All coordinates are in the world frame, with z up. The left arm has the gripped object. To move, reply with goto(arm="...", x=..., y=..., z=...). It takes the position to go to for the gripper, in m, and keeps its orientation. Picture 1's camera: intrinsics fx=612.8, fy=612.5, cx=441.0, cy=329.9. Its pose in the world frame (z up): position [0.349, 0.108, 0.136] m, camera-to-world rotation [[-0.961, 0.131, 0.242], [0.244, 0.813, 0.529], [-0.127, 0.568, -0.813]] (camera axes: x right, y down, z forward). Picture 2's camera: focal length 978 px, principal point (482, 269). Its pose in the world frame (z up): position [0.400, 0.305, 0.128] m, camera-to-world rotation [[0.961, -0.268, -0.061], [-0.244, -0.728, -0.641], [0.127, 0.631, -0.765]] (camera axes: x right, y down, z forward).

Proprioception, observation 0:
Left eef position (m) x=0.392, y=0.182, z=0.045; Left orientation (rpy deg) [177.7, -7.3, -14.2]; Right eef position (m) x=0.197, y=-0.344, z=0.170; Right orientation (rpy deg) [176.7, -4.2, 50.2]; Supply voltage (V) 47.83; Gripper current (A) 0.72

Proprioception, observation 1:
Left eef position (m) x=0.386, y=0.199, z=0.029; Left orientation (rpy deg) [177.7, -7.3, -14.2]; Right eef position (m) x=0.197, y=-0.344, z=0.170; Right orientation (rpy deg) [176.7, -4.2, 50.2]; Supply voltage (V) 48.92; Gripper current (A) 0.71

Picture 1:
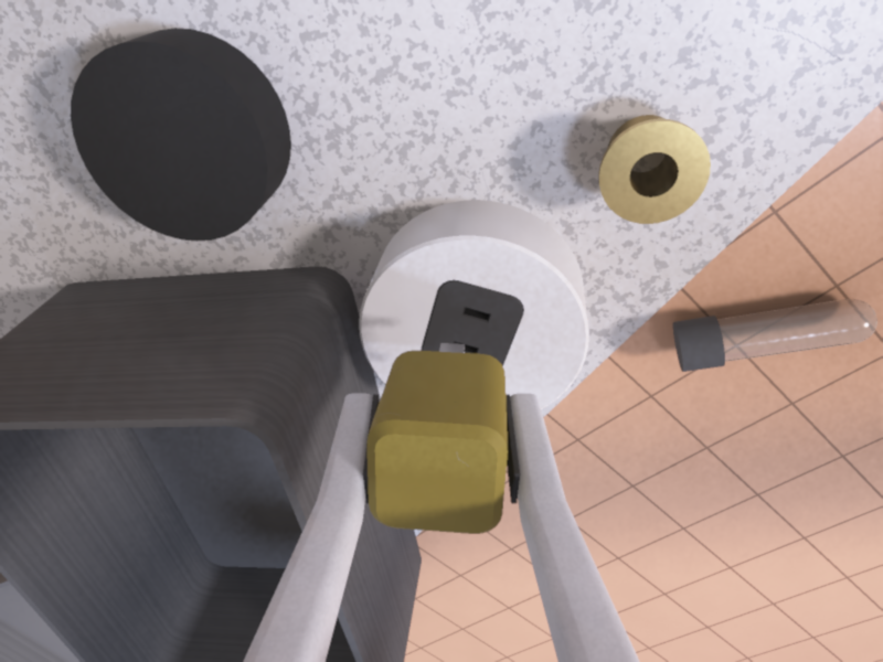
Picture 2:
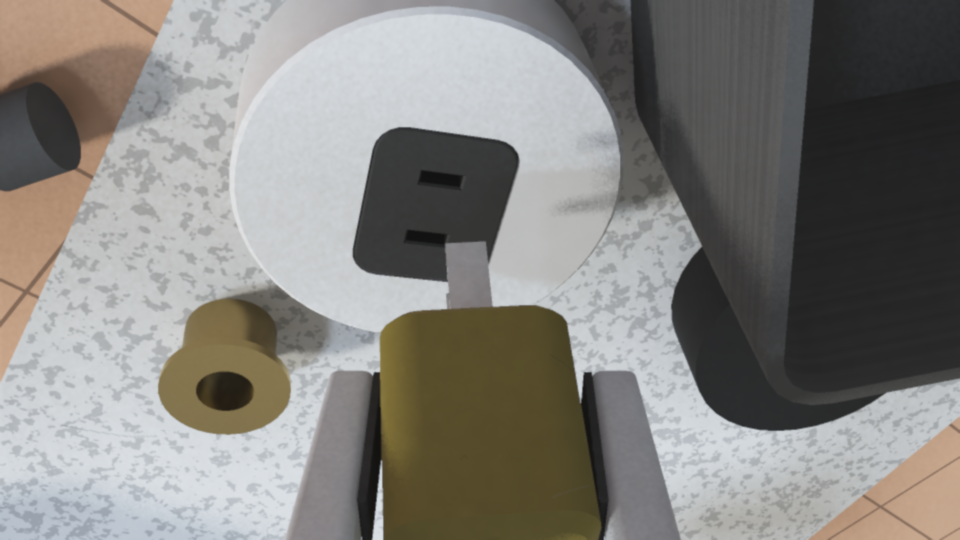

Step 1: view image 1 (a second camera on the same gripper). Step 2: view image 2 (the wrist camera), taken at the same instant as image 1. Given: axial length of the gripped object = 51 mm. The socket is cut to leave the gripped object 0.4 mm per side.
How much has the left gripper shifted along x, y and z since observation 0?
x=-0.006, y=0.017, z=-0.016

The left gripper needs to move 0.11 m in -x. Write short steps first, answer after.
Now at x=0.386, y=0.199, z=0.029
Move by x=-0.110, y=0.000, z=0.000
x: 0.386 - 0.110 = 0.276
y: 0.199 + 0.000 = 0.199
z: 0.029 + 0.000 = 0.029
=> goto(arm="left", x=0.276, y=0.199, z=0.029)

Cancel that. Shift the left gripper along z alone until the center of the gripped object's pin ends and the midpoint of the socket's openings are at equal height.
goto(arm="left", x=0.386, y=0.199, z=0.012)
